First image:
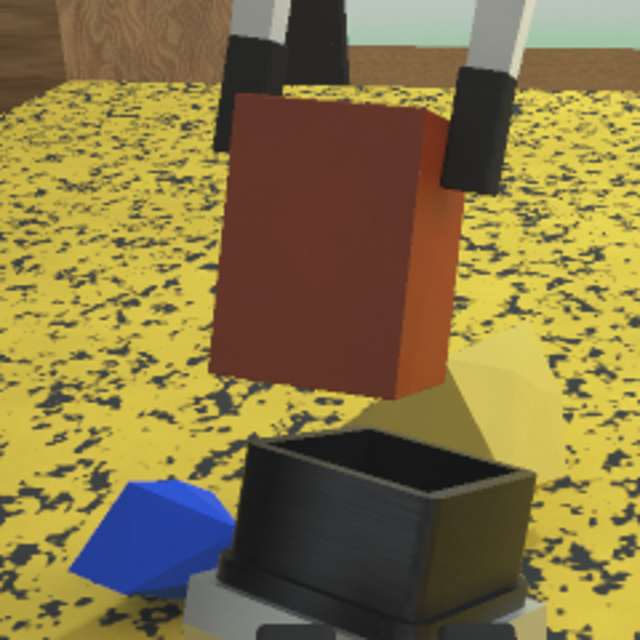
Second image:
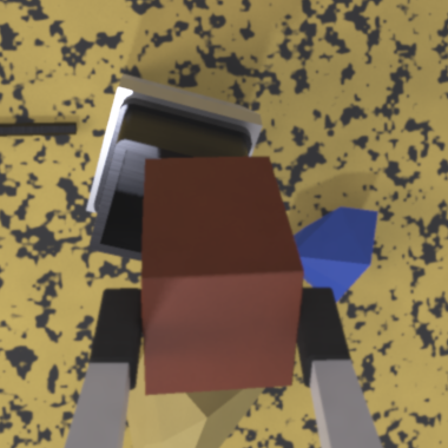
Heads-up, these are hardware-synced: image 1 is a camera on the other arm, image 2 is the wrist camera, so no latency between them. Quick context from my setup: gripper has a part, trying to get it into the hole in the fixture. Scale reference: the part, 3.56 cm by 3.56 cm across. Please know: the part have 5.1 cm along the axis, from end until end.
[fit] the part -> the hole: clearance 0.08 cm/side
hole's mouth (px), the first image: (396, 457)
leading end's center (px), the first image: (332, 379)
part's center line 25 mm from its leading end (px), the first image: (345, 249)
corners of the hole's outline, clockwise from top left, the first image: (265, 443), (370, 428), (520, 471), (428, 493)
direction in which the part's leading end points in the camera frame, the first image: [-0.11, 0.99, 0.04]
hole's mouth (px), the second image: (168, 211)
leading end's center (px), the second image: (206, 208)
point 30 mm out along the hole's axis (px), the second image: (163, 271)
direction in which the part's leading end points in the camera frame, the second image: [-0.11, -0.45, 0.89]
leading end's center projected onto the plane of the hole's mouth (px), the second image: (206, 182)
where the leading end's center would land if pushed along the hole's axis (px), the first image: (320, 453)
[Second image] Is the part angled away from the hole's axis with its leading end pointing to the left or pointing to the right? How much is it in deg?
left, 3.6°
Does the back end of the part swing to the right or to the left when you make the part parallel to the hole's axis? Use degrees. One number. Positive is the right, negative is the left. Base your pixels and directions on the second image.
-3.6
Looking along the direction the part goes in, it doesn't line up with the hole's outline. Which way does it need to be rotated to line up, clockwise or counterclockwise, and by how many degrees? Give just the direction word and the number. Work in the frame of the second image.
clockwise 15.6
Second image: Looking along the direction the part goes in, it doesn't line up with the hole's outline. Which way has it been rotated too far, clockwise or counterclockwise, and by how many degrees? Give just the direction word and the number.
counterclockwise 15.6
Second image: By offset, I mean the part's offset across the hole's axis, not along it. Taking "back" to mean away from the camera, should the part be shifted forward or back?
back
